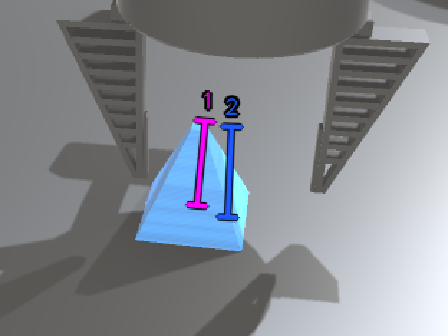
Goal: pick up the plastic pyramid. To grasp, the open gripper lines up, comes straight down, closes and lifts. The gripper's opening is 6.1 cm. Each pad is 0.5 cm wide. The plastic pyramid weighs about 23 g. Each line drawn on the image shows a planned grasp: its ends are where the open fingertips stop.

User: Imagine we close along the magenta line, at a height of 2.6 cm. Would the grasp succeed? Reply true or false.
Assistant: true
